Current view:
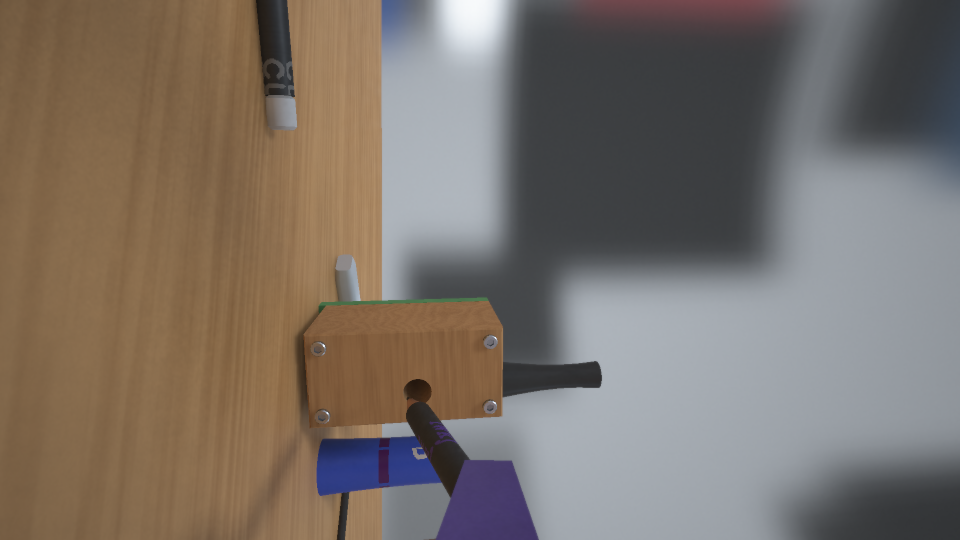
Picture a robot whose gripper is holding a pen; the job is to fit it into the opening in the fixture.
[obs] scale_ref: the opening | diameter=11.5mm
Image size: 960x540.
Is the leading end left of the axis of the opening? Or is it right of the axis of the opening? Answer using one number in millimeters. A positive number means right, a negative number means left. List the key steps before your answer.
Leading end at (407, 398), opening at (417, 392)
Gap along the axis ≈ 7.3 mm
Pushed straight in, it lands at (408, 390)
Its miss has a component of 9.2 px left
Scale that way ≈ 2.51 px/mm
Offset = 9.2 / 2.51 = 3.7 mm
Answer: -3.7

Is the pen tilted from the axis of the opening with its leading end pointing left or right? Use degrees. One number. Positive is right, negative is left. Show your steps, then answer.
Leading end at (407, 398)
50 mm back along its center line: (440, 447)
If it were straight, that would be at (402, 475)
The difference has a component of 36.7 px right
At about 3.51 px/mm, that's 36.7 / 3.51 = 10.5 mm
Its tail end leans asin(10.5 / 50) = 12° that way, so its leading end points left
Answer: -12

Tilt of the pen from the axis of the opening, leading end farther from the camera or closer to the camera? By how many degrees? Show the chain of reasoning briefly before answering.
Leading end at (407, 398)
50 mm back along its center line: (440, 447)
If it were straight, that would be at (402, 475)
The difference has a component of 24.5 px closer to the camera
At about 3.2 px/mm, that's 24.5 / 3.2 = 7.7 mm
Its tail end leans asin(7.7 / 50) = 9° that way, so its leading end points farther from the camera
Answer: farther, 9 degrees

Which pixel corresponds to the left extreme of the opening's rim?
(403, 392)

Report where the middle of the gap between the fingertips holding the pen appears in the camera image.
(487, 511)

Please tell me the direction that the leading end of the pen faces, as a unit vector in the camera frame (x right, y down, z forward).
[-0.34, -0.03, 0.94]

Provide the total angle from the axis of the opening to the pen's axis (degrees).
15 degrees
